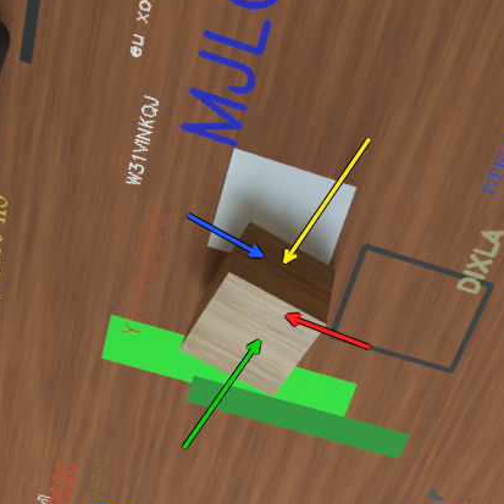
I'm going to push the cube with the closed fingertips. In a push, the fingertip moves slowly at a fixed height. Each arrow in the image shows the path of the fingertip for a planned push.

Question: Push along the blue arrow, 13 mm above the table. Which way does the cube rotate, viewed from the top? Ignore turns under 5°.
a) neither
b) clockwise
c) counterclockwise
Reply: b
